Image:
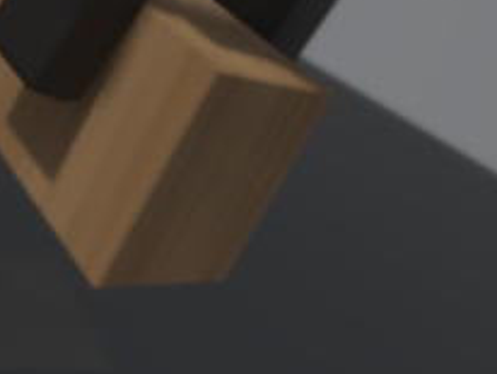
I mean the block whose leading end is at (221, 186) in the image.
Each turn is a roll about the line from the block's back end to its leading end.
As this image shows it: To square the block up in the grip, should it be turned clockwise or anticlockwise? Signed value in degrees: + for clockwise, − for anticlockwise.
9

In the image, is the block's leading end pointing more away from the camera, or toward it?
Toward
